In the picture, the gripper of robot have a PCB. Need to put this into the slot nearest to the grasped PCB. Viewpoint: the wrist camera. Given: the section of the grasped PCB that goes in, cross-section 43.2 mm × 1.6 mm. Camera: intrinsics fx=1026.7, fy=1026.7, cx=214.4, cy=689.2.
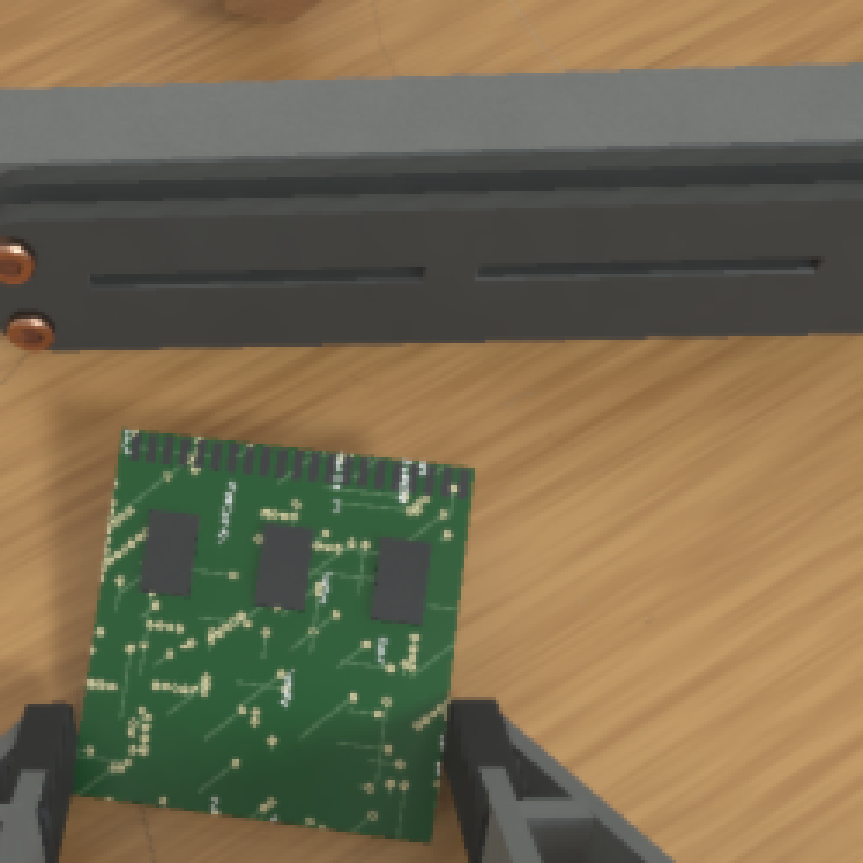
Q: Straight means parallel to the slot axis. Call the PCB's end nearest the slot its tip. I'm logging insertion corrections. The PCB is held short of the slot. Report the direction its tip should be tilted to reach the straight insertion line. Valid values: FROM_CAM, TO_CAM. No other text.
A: FROM_CAM
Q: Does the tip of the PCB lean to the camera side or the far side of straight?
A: It leans to the camera side, by 16°.
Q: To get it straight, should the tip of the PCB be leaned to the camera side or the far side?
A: Lean it 16° to the far side.
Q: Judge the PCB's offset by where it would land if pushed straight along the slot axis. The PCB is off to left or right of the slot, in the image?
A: Right
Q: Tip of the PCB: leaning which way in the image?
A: Right
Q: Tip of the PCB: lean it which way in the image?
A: Left
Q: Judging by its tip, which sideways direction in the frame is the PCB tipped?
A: Right
